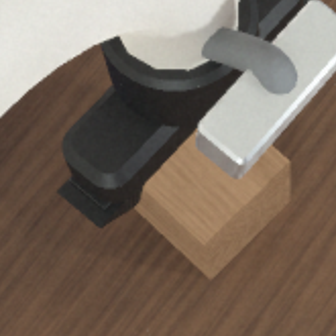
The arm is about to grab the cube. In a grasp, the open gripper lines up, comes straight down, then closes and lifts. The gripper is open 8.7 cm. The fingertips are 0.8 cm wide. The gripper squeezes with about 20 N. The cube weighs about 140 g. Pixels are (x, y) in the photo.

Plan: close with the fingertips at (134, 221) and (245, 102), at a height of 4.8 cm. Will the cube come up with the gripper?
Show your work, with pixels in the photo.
Way in: clear.
The fingers overlap it by 1.4 cm from their tips.
Width at the pads: 6.1 cm
Once gripped, the pads press on it head-on.
Weight: about 140 g
Center of mass: (207, 184), 1.0 cm horizontally from the middle of where it's gripped
The pads can hold that.
Answer: Yes.
